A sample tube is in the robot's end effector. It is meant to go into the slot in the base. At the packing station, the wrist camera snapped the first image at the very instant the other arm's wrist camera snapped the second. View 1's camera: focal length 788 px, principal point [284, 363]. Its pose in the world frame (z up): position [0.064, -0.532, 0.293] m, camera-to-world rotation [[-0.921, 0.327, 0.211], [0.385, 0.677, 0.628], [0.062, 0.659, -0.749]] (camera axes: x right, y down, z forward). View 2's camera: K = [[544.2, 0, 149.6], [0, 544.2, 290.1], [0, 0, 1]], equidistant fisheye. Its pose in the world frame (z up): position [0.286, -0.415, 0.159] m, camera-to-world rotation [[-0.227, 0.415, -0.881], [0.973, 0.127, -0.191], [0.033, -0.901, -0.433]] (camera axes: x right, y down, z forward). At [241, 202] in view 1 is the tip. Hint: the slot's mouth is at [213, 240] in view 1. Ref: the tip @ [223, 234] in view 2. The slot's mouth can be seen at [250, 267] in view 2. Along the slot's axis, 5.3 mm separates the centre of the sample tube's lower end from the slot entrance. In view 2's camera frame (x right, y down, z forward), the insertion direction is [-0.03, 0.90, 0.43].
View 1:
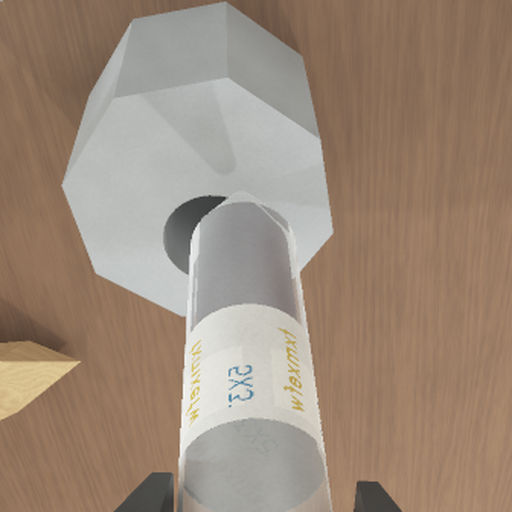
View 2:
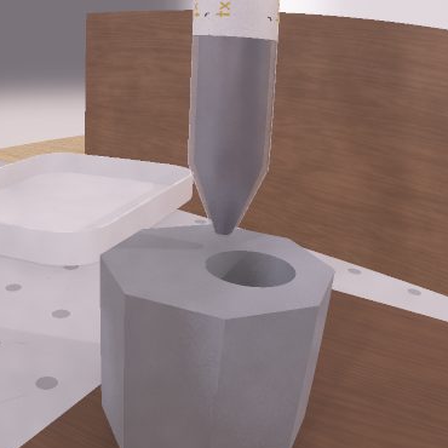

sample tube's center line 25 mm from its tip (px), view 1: [243, 250]
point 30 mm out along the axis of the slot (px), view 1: [212, 300]
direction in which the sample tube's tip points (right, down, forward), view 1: [-0.06, -0.65, 0.76]
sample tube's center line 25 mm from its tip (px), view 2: [228, 163]
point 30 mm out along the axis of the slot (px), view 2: [260, 177]
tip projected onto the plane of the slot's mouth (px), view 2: [222, 248]
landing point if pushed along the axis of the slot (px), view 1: [241, 192]
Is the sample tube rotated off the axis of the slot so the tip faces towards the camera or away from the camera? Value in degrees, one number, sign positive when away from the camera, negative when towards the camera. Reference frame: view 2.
0
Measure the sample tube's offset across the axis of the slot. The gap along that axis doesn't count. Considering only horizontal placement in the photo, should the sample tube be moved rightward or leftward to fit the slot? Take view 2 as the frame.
It should be moved rightward.
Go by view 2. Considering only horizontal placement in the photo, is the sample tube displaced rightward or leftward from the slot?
It's displaced leftward.
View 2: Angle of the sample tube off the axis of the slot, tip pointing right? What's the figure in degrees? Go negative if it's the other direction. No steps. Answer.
1
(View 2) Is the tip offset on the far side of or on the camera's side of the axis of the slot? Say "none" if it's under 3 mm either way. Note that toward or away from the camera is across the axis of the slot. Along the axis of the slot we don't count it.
far side
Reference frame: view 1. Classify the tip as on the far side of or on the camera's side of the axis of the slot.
camera's side
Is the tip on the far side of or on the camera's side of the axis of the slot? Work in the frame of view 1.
camera's side
